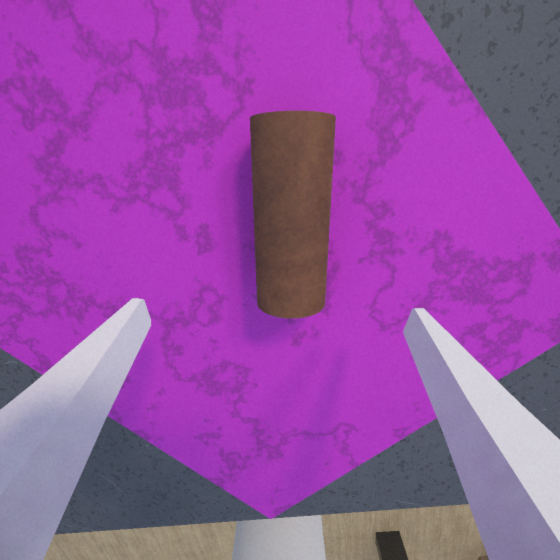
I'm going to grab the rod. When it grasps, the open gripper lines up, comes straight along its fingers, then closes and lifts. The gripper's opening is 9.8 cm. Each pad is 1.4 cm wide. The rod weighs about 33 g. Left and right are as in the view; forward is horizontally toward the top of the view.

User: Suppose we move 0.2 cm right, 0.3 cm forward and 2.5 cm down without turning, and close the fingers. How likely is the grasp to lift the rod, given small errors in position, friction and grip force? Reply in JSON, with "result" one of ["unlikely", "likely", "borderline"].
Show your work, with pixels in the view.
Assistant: Open fingertips: [174, 278] and [390, 285]
Their height above the table: 1.2 cm
Way in: clear.
The fingers overlap it by 2.0 cm from their tips.
Width at the pads: 3.0 cm
Once gripped, the pads press on it head-on.
Weight: about 33 g
Center of mass: [291, 220]
The pads can hold that.
Answer: {"result": "likely"}

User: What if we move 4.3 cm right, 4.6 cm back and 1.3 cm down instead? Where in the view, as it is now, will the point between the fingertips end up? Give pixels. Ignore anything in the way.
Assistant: [368, 389]

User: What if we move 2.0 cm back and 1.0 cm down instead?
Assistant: [277, 343]

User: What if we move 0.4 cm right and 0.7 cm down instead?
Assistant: [288, 307]

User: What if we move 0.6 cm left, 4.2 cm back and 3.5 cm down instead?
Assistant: [267, 351]

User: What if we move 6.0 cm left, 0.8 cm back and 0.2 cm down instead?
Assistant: [126, 330]

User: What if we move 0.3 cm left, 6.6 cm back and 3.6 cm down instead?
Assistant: [274, 386]
